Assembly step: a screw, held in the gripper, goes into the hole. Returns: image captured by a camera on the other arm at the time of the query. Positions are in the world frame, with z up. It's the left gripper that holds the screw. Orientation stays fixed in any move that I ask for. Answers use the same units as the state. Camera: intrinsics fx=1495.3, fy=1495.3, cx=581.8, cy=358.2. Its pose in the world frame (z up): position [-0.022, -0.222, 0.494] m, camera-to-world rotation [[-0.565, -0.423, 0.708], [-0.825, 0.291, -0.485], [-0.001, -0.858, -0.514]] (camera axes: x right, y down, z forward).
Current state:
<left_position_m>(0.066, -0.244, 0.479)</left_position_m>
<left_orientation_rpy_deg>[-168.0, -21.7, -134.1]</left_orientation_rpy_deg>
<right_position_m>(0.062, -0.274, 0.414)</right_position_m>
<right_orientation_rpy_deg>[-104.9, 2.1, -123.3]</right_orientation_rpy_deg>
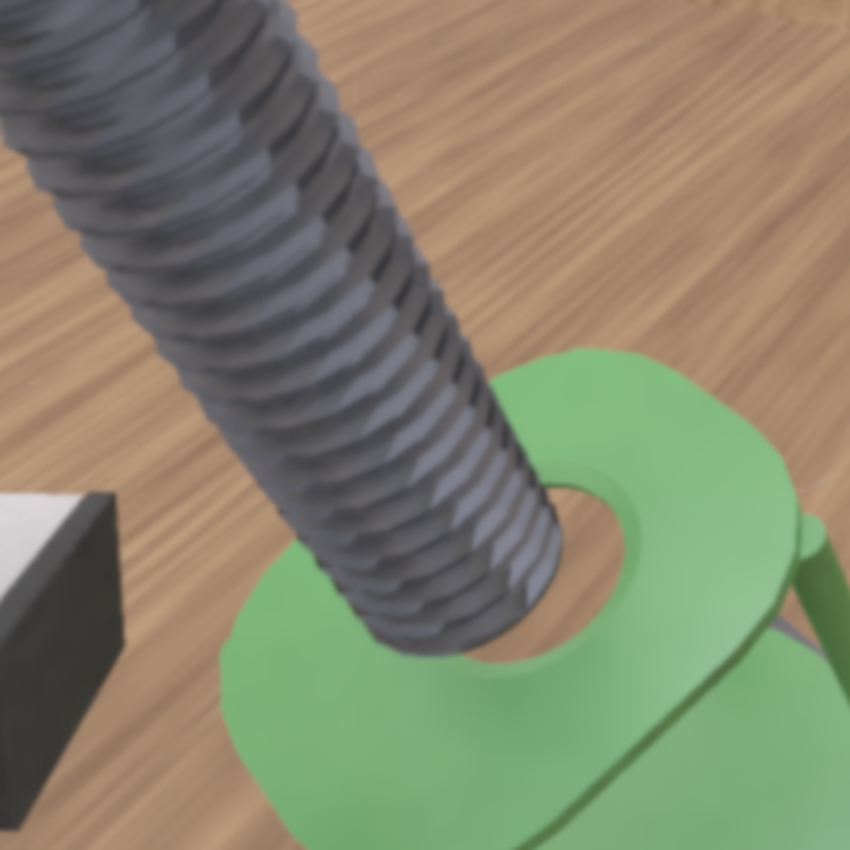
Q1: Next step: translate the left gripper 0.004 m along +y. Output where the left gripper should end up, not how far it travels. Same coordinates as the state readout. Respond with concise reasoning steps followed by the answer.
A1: Now at (0.066, -0.244, 0.479)
Move by (0.000, 0.004, 0.000)
x: 0.066 + 0.000 = 0.066
y: -0.244 + 0.004 = -0.240
z: 0.479 + 0.000 = 0.479
So: (0.066, -0.240, 0.479)

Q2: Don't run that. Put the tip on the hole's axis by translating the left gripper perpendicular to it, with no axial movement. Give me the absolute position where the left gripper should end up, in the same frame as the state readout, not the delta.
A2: (0.070, -0.249, 0.481)
